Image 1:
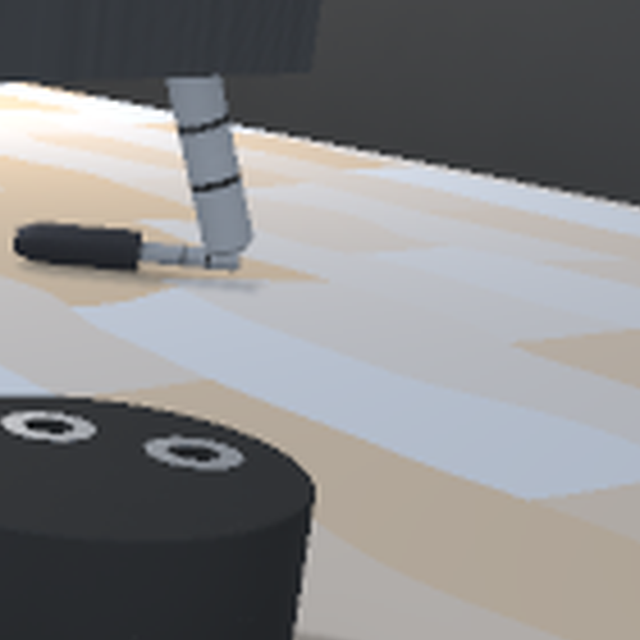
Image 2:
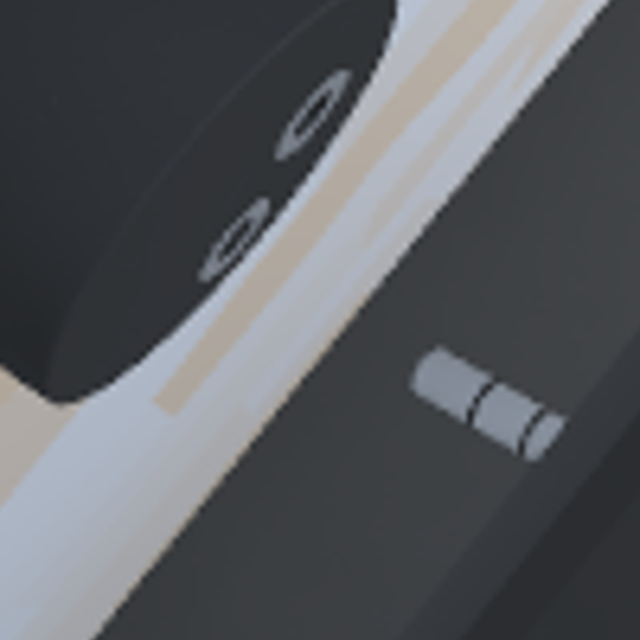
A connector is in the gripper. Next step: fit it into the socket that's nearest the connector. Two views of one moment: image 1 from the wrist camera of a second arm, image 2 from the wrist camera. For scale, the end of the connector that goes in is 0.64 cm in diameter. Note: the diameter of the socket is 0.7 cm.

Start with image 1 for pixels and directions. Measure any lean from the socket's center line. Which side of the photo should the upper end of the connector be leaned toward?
The right.

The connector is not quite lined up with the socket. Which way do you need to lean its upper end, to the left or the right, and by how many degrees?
To the right, 18°

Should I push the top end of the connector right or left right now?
Right

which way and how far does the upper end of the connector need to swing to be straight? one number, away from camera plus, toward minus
+10°

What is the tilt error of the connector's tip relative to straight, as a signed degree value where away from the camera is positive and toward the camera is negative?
+10°

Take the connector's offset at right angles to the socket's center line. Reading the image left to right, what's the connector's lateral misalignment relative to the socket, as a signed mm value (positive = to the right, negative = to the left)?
+1.2 mm

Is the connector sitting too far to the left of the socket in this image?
No

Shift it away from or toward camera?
Toward
